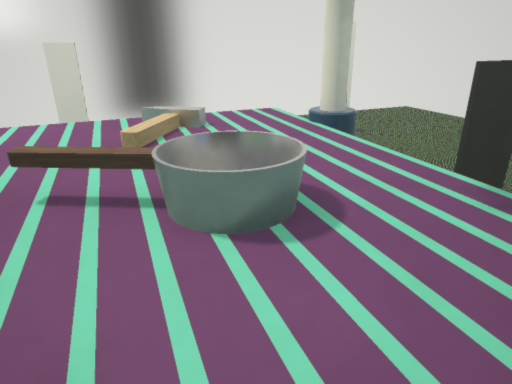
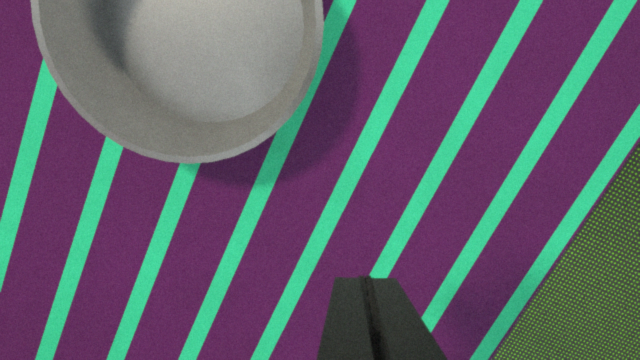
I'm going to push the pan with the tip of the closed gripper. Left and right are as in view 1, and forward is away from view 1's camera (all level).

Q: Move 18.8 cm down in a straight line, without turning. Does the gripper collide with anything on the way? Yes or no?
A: Yes
